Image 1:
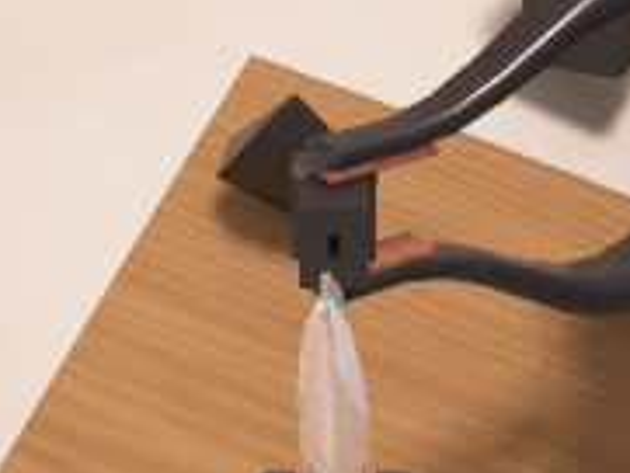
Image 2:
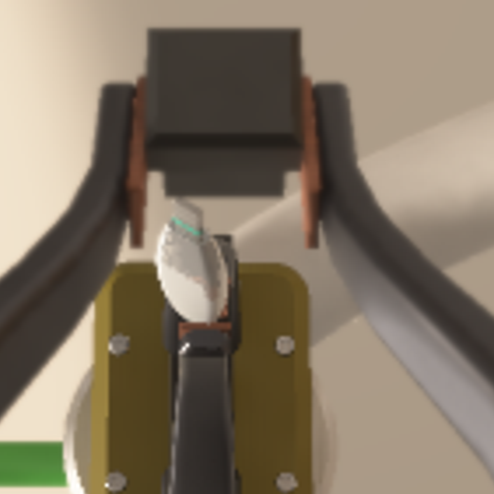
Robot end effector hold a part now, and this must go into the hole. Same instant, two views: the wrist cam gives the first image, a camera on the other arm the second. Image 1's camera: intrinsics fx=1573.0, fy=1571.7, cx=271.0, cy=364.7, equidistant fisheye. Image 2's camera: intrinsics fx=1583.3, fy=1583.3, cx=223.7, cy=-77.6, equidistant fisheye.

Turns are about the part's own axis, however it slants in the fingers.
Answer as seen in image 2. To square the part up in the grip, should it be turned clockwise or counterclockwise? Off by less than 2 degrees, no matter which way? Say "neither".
Counterclockwise

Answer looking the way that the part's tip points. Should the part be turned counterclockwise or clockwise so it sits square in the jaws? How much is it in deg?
32 degrees clockwise
